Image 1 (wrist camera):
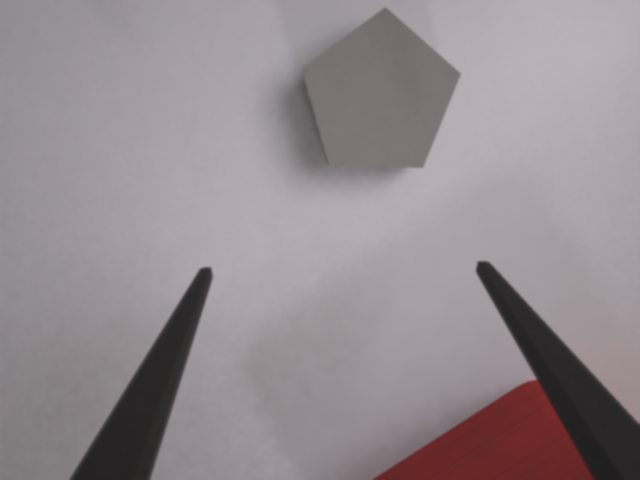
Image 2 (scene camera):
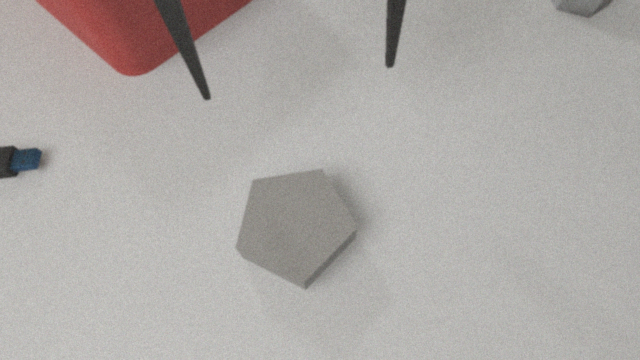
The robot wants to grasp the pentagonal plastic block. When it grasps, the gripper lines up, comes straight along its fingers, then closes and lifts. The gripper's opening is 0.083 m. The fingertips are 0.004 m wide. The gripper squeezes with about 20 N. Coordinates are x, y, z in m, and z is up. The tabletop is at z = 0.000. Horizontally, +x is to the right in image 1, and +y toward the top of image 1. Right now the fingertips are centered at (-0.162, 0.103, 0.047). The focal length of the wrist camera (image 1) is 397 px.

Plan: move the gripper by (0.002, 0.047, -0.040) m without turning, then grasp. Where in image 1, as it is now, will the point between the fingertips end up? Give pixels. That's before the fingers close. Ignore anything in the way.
(342, 123)

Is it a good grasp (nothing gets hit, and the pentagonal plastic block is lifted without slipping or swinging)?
Yes
